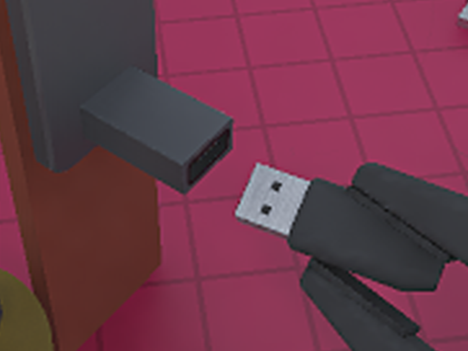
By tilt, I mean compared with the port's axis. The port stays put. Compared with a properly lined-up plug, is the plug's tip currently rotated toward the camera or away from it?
The tip is rotated 7° toward the camera.
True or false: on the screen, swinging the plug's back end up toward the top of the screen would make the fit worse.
True
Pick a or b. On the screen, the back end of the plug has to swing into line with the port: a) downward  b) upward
a
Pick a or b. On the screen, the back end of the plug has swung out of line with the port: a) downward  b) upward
b
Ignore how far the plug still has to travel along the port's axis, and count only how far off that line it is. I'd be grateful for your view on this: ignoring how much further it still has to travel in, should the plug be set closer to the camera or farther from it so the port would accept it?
closer
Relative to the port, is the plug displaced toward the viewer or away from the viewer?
Away from the viewer
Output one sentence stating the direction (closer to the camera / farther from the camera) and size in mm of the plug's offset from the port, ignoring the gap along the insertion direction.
The plug is 2.9 mm farther from the camera.
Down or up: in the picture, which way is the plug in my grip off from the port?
down
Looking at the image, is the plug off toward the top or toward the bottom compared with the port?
It's off toward the bottom of the image.
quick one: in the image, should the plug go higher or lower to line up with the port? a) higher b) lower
a
